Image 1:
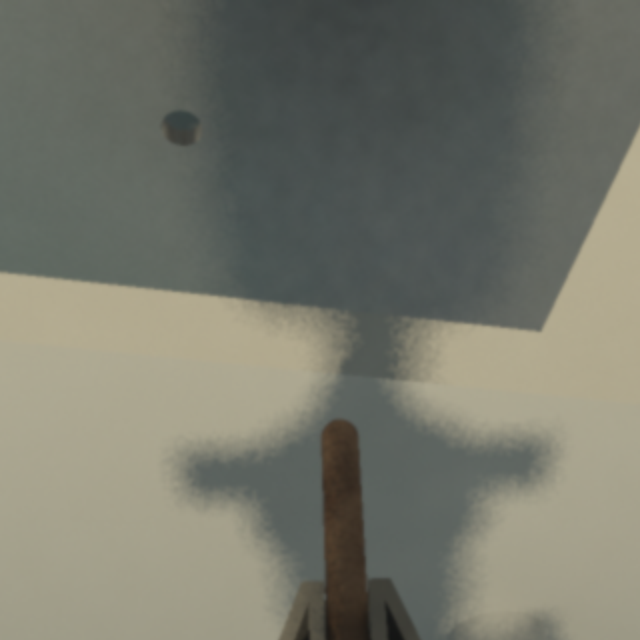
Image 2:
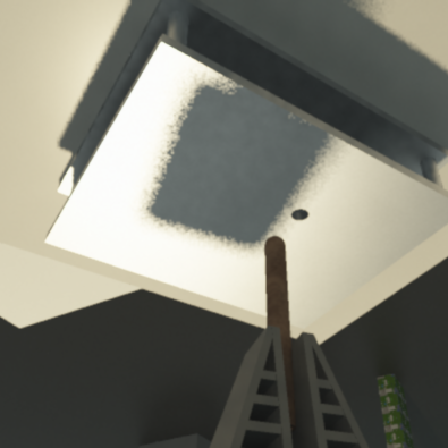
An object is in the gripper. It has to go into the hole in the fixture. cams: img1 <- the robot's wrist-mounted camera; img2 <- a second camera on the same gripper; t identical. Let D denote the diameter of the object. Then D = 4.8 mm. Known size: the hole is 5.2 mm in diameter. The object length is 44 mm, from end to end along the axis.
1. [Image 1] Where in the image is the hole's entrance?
(181, 128)
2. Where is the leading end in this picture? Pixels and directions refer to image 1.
(339, 423)
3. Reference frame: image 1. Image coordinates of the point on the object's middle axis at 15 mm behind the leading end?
(343, 521)
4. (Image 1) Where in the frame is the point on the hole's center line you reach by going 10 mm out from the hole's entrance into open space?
(177, 178)
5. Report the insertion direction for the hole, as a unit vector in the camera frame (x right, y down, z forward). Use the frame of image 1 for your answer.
[-0.03, -0.81, 0.58]
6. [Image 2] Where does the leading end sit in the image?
(274, 238)
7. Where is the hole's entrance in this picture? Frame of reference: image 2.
(300, 214)
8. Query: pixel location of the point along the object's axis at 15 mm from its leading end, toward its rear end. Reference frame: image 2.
(277, 293)
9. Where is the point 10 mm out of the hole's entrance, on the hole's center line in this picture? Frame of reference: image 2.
(302, 241)
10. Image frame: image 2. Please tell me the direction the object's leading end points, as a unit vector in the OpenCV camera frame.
[-0.03, -0.81, 0.58]
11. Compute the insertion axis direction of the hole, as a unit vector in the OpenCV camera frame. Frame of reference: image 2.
[-0.03, -0.81, 0.58]
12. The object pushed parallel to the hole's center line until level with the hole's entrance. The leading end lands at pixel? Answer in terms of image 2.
(270, 142)
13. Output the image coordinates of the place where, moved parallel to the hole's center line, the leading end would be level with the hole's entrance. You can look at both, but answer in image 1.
(332, 255)
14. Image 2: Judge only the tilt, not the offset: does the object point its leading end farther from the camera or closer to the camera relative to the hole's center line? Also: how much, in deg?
0°
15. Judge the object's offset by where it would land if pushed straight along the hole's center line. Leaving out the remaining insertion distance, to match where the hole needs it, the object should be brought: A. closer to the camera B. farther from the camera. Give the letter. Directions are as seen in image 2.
B
